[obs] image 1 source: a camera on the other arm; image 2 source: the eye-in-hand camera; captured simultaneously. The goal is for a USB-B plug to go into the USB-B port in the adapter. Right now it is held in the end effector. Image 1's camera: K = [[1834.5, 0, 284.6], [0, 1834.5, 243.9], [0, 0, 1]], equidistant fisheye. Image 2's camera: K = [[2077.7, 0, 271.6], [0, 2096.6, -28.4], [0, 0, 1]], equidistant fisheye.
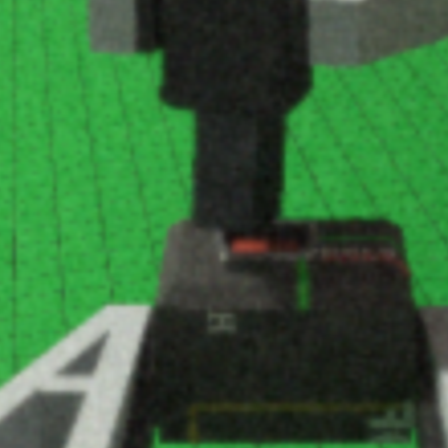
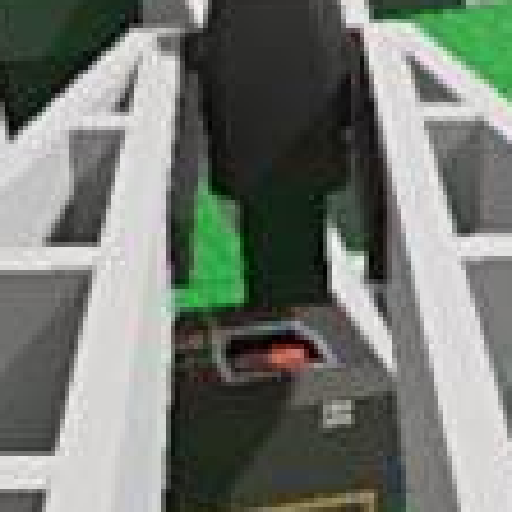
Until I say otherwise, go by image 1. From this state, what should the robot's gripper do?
Swing the USB-B plug's rear end 2 deg left, pivoting on its tip. Turn it 14 deg counterclockwise, as seen from its rear end. Shift the USB-B plug 3 mm right and 4 mm to the far side. Then push it straight in.
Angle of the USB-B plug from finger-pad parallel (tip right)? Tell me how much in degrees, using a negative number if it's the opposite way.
-3
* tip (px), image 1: (233, 220)
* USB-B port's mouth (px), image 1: (265, 238)
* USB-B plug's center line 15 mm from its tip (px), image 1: (238, 68)
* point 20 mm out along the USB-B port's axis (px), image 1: (265, 42)
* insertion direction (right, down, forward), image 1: [0.00, 0.93, 0.37]
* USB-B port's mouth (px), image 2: (269, 350)
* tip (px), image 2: (289, 292)
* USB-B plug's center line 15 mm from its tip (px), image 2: (277, 141)
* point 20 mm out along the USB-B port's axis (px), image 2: (261, 142)
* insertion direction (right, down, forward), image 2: [0.04, 0.96, 0.28]
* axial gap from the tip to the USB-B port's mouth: 4 mm
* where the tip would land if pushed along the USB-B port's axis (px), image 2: (290, 327)
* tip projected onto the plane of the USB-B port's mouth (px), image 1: (233, 254)
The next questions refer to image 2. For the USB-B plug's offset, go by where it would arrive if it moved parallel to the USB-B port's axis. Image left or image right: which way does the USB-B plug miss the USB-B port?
Image right
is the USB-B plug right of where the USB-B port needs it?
yes
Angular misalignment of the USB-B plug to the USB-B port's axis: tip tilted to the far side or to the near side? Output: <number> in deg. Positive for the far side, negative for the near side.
2
